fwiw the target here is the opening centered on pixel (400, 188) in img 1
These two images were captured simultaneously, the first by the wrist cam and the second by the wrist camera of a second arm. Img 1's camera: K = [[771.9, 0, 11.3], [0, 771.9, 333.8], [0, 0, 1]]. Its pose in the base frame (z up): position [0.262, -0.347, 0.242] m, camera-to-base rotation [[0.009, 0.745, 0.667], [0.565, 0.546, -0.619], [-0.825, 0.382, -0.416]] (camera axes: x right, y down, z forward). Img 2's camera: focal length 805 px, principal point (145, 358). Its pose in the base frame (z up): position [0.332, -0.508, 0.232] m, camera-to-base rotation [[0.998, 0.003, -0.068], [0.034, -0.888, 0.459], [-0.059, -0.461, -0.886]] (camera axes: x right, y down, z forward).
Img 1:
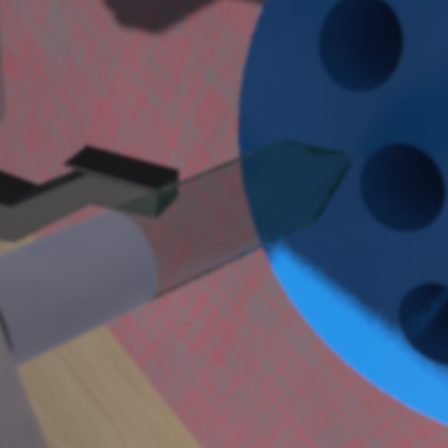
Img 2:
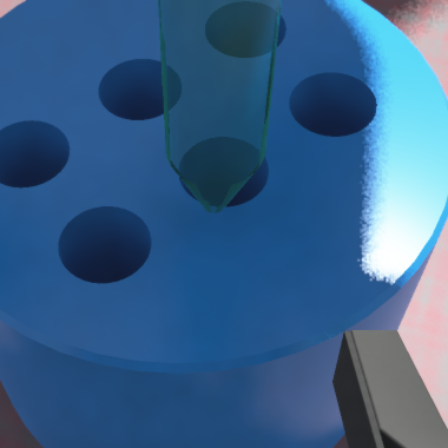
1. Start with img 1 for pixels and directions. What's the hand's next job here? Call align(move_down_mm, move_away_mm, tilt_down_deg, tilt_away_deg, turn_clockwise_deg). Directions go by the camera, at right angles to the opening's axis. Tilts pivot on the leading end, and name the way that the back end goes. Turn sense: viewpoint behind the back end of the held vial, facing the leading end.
align(9.1, -5.8, 0, 0, 0)
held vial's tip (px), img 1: (341, 161)
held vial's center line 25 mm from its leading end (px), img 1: (248, 203)
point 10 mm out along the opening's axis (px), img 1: (365, 205)
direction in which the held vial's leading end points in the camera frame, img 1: [0.83, -0.38, 0.42]
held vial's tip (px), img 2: (213, 204)
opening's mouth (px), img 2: (223, 170)
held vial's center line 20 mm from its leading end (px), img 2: (216, 122)
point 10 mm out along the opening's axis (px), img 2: (224, 132)
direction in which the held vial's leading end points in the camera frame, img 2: [0.06, 0.46, 0.89]
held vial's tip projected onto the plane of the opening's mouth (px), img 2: (213, 217)
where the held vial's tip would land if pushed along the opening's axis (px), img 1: (354, 155)
